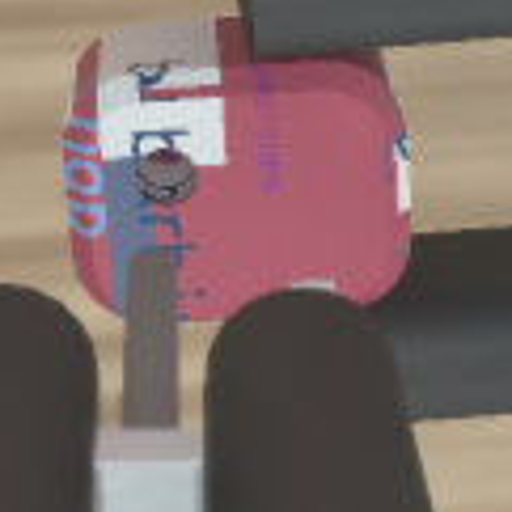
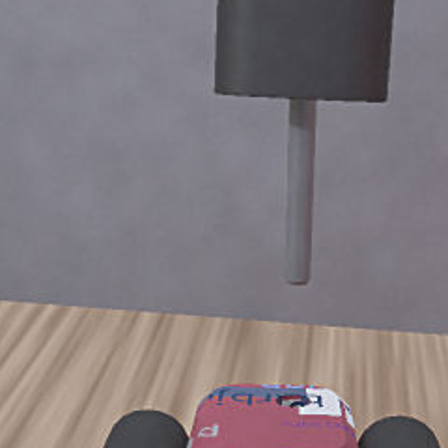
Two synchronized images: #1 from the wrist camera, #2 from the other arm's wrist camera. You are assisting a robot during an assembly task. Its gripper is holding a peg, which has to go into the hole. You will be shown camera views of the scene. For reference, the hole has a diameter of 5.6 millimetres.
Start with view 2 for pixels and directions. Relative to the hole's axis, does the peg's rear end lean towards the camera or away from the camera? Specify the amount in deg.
0°
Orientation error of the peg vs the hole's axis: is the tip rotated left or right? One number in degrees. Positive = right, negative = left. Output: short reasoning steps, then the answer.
Tip at (297, 283)
20 mm back along its center line: (301, 153)
If it were straight, that would be at (300, 153)
The difference has a component of 0.7 px right
At about 6.71 px/mm, that's 0.7 / 6.71 = 0.1 mm
Its rear end leans asin(0.1 / 20) = 0° that way
=> 0
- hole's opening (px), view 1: (166, 177)
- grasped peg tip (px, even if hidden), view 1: (152, 267)
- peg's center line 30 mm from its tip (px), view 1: (150, 464)
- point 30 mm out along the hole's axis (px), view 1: (166, 334)
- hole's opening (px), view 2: (293, 400)
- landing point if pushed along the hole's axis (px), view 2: (294, 398)
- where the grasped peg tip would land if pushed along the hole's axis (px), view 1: (153, 176)
